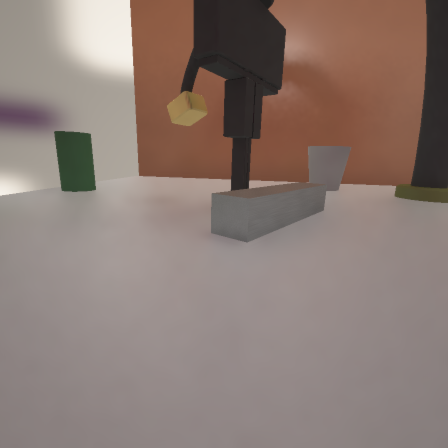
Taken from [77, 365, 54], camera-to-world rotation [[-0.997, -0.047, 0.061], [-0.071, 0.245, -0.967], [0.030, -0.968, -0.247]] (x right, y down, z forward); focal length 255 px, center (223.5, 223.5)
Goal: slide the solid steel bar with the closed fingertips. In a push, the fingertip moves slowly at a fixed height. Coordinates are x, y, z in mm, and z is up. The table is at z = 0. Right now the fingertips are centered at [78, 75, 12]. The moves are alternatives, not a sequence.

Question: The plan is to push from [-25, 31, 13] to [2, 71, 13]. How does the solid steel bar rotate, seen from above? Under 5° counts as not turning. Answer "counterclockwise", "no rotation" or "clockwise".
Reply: no rotation

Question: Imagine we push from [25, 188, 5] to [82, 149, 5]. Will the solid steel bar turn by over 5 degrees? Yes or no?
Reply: Yes

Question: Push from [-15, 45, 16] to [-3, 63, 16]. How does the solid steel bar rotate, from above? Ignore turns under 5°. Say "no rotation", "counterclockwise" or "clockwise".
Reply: no rotation

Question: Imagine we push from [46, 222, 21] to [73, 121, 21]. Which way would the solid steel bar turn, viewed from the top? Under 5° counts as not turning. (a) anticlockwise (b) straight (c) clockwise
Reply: c

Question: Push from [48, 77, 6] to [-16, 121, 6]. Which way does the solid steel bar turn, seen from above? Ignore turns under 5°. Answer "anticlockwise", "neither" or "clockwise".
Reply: clockwise

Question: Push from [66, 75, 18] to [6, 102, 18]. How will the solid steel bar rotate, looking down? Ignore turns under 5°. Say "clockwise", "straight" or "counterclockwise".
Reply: clockwise

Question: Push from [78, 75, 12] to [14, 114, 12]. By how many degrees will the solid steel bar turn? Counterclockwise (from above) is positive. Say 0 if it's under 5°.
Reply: -26
